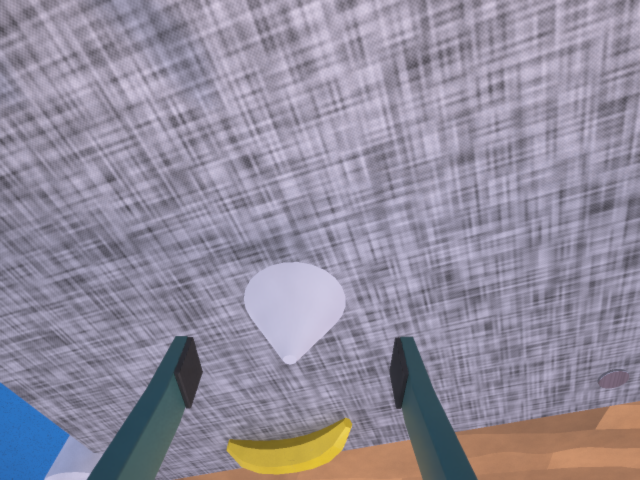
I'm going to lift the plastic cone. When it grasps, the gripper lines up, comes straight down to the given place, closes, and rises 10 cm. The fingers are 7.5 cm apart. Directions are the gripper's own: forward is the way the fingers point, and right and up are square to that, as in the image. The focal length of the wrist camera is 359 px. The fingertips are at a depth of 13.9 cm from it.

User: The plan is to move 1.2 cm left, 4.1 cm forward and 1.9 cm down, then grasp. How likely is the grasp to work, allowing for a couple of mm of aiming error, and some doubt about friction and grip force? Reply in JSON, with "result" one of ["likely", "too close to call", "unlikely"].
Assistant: {"result": "unlikely"}
